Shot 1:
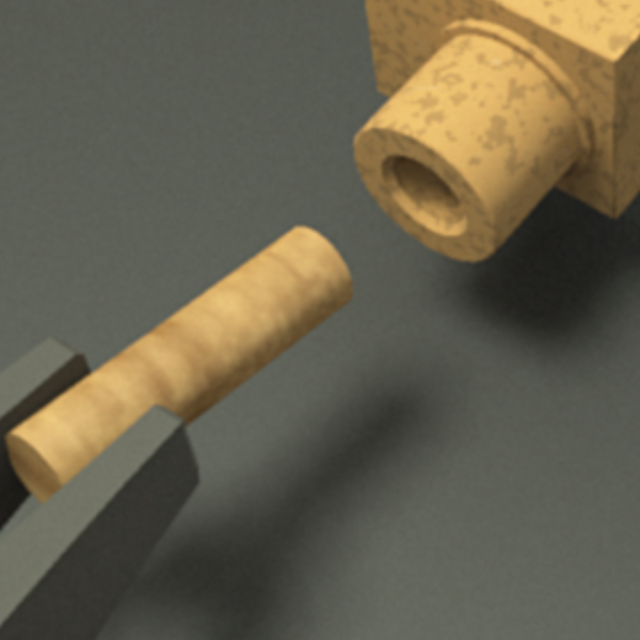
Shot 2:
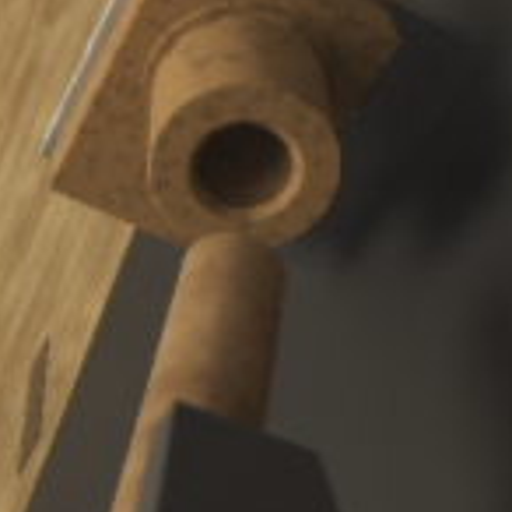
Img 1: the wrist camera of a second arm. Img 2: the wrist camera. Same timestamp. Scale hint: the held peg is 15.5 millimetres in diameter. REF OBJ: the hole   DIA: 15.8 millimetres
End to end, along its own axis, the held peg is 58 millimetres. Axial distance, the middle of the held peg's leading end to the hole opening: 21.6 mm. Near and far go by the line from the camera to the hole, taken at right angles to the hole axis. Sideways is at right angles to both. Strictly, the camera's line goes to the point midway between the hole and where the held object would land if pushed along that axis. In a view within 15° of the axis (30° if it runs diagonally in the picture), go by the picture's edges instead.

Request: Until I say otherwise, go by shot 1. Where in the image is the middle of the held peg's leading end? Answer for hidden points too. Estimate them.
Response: (320, 265)
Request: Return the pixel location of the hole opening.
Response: (423, 195)
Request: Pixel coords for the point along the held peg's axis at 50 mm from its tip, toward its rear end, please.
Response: (82, 443)
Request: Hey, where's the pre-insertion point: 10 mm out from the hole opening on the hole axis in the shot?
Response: (387, 234)
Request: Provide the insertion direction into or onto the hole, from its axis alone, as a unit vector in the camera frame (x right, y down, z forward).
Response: [0.56, -0.62, 0.55]
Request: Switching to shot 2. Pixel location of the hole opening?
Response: (245, 172)
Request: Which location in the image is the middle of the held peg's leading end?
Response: (234, 275)
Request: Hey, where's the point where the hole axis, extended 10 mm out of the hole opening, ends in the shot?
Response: (248, 205)
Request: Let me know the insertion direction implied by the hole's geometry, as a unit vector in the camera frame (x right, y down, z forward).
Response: [-0.01, -0.62, 0.79]
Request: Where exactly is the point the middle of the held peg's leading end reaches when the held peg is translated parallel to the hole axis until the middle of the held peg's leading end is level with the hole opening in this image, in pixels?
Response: (229, 197)
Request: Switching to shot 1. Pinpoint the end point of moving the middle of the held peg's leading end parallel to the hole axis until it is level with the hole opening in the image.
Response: (399, 182)
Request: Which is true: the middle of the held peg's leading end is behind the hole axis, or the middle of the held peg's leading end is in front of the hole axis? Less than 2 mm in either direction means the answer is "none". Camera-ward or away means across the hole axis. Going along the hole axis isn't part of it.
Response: behind
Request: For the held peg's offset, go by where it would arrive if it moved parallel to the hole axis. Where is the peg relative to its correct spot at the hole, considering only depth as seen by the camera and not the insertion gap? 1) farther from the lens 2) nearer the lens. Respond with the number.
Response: 1
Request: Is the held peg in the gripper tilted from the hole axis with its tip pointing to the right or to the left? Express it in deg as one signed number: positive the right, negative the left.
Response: 9
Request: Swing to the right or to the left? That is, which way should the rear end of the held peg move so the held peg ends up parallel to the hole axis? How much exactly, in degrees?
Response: right, 9°
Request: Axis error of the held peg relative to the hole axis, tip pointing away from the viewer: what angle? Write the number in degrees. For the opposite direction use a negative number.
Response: 4
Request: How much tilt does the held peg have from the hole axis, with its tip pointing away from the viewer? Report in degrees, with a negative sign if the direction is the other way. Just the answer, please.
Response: 4
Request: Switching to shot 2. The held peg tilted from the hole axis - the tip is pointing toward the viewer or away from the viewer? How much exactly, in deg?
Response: toward, 1°
